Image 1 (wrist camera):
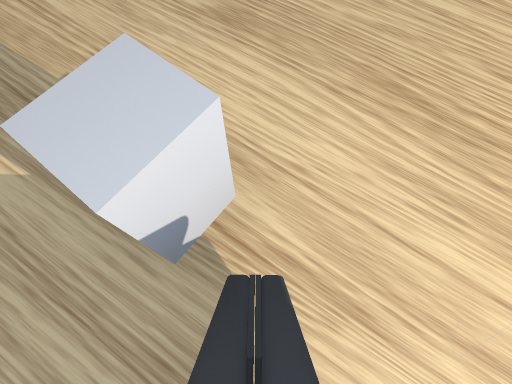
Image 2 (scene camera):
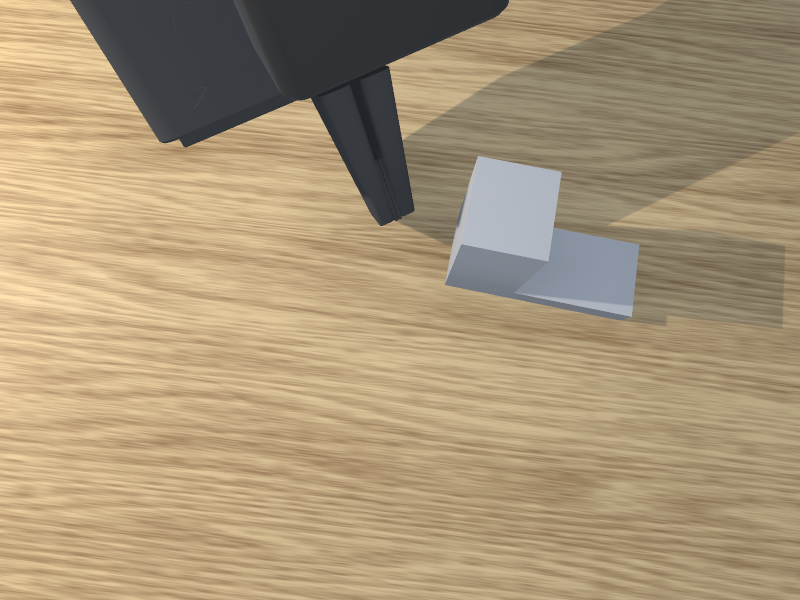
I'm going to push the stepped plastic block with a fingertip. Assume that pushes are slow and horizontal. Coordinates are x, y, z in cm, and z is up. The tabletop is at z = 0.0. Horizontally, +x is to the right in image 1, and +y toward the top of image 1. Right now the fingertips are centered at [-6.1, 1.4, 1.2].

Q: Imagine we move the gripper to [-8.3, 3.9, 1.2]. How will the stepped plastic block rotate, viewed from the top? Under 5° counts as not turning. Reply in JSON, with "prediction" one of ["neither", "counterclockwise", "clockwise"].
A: {"prediction": "neither"}

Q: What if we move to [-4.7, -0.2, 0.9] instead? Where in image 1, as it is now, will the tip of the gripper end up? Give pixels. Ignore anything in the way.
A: [301, 352]
